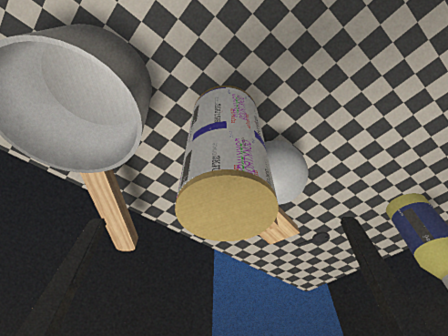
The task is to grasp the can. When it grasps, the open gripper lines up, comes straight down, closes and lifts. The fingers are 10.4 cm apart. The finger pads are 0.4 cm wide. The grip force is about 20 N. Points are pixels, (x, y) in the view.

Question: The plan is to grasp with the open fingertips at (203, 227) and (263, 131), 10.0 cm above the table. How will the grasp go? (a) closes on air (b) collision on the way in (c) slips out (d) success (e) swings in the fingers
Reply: d
